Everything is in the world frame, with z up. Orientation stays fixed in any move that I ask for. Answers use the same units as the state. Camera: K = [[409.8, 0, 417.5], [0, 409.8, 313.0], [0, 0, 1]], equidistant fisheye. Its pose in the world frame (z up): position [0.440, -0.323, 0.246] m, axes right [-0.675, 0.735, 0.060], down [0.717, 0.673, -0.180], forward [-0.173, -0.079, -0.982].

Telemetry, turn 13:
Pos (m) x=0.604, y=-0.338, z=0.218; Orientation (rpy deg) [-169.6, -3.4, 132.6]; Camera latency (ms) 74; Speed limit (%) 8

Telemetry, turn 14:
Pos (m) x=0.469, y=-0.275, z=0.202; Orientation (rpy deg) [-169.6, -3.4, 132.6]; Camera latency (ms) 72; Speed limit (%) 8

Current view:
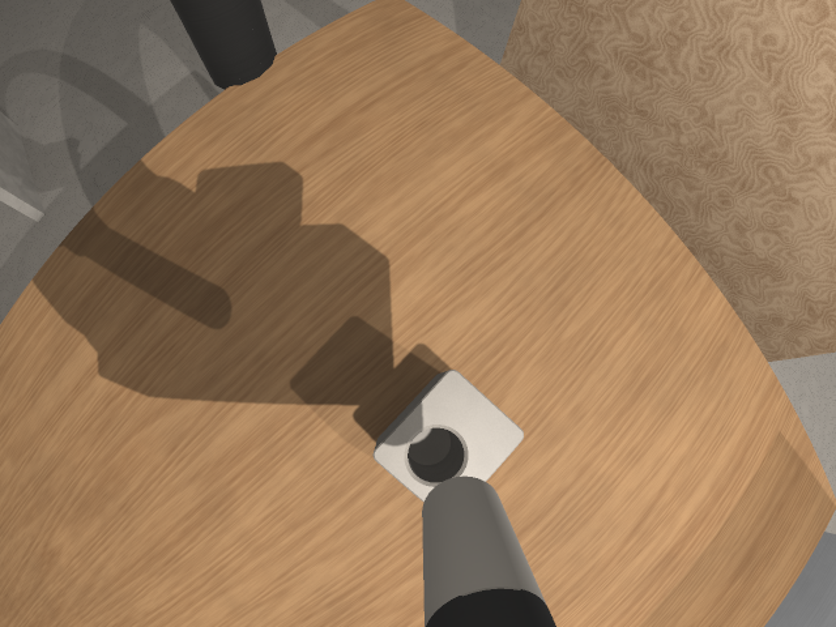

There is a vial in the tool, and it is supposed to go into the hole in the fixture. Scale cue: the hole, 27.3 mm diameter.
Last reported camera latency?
72 ms
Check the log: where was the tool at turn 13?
x=0.604, y=-0.338, z=0.218
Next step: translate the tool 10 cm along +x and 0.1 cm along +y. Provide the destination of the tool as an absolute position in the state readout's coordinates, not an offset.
x=0.569, y=-0.274, z=0.202
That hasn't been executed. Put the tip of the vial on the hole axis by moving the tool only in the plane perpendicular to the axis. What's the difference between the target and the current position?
x=-0.004, y=-0.003, z=0.000
